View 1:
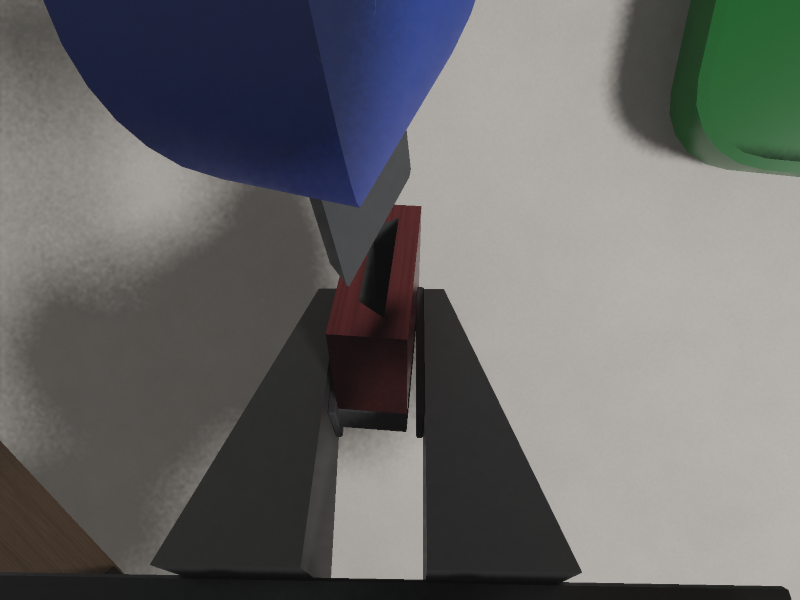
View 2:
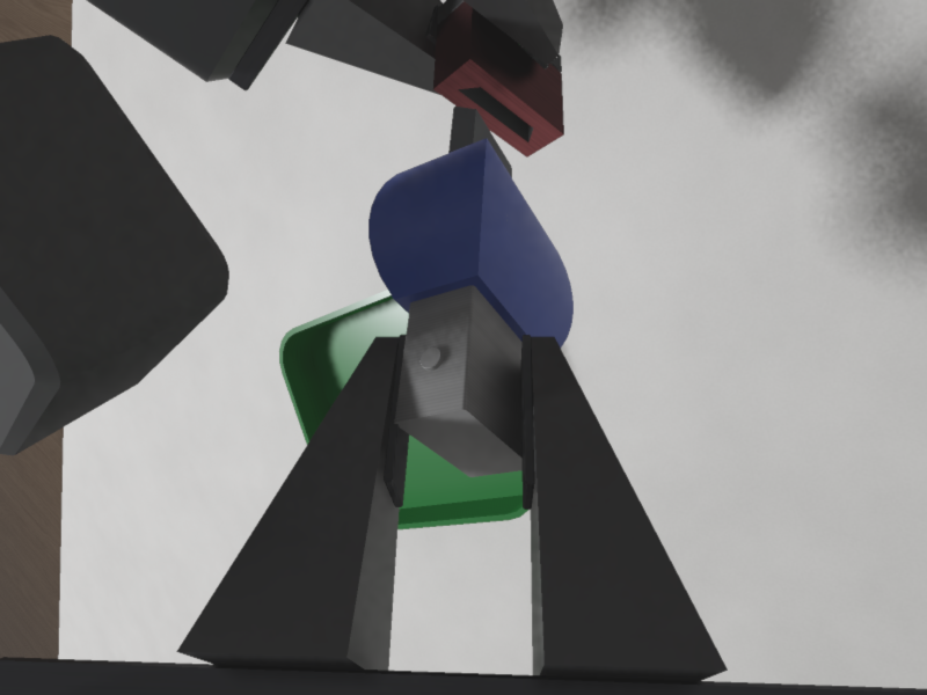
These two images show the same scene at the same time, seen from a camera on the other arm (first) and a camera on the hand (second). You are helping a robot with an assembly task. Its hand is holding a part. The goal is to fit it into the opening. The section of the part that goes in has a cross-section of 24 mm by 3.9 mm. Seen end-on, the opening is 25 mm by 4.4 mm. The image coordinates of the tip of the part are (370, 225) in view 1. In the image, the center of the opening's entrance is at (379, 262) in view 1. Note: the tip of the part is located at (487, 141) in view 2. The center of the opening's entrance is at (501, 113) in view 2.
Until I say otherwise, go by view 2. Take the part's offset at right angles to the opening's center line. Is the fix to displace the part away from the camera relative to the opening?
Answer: Yes

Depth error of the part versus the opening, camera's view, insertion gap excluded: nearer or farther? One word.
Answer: nearer

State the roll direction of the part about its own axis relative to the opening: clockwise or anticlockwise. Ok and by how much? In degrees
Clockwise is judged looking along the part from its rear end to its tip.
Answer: Clockwise, 17°

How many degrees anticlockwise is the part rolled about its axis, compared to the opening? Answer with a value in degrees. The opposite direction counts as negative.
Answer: -17

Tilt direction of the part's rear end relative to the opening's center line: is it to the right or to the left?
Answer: Left

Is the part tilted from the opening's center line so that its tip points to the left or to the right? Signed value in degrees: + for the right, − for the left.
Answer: 2

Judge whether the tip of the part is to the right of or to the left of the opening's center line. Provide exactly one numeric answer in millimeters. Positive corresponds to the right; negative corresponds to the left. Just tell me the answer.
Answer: -3

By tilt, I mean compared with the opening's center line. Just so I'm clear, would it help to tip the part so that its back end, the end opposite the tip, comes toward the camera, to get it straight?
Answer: No

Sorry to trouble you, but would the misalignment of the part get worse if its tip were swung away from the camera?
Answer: Yes

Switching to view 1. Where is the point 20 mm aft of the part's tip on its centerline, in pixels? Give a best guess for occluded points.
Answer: (345, 105)

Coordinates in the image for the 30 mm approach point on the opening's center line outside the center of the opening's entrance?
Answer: (372, 90)

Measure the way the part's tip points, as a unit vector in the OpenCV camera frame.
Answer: [0.10, 0.59, 0.80]

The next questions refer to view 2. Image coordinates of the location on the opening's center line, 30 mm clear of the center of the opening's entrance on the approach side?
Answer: (500, 218)

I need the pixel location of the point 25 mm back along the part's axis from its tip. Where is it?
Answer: (482, 223)

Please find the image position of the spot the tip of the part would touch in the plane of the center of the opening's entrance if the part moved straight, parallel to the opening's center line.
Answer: (488, 101)

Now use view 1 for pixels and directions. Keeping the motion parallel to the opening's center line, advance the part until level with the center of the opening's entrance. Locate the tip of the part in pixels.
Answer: (373, 282)

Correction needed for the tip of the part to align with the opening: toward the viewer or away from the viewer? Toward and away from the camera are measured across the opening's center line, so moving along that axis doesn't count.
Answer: Away

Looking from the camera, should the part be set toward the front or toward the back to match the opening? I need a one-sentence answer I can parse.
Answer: It should be set toward the back.
